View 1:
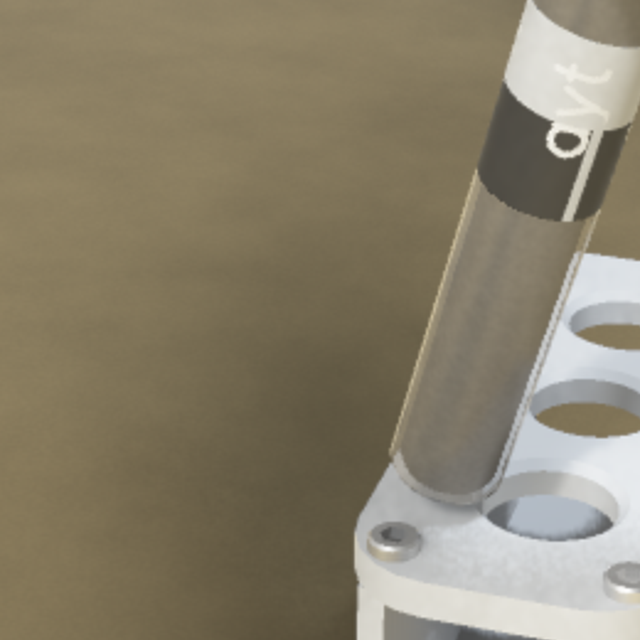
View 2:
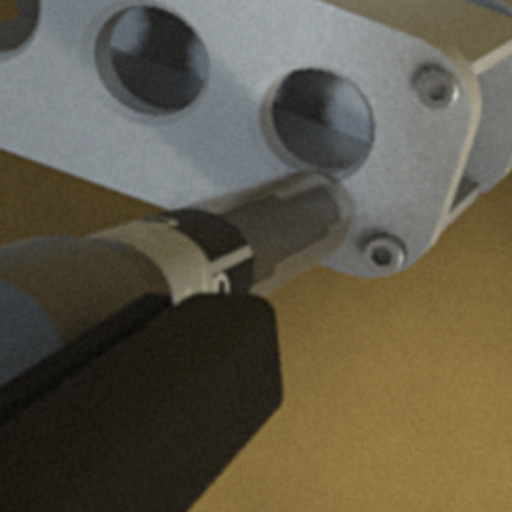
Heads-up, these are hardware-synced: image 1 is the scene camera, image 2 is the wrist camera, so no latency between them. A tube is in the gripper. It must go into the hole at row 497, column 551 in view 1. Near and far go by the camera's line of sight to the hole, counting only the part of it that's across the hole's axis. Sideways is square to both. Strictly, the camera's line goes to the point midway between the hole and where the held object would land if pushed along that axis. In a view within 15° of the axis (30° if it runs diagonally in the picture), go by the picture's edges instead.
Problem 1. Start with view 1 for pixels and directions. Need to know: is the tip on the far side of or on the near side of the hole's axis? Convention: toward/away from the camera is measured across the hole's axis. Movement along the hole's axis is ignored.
Near side
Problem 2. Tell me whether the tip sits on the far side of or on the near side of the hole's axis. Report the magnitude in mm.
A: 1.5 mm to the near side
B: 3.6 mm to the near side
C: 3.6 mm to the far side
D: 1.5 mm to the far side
A
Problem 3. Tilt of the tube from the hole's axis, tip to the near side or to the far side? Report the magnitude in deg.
9° to the far side
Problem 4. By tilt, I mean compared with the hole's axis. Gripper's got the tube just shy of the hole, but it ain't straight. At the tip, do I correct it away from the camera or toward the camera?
Toward
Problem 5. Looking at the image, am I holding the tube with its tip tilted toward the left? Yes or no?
Yes
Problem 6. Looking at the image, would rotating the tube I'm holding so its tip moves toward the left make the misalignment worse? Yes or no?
Yes
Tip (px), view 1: (444, 469)
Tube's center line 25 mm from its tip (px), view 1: (502, 295)
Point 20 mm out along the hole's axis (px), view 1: (562, 343)
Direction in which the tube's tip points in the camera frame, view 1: [-0.27, 0.73, 0.62]
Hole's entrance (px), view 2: (310, 124)
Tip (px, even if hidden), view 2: (302, 217)
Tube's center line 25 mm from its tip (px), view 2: (236, 247)
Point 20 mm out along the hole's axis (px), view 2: (232, 166)
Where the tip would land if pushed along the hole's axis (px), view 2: (315, 208)
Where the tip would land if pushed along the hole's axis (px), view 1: (443, 499)
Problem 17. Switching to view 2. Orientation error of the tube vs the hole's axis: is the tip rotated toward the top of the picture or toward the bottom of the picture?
Down
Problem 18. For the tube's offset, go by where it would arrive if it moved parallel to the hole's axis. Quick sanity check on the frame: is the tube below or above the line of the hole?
Below
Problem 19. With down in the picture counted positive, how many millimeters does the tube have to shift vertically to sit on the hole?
-10.4 mm
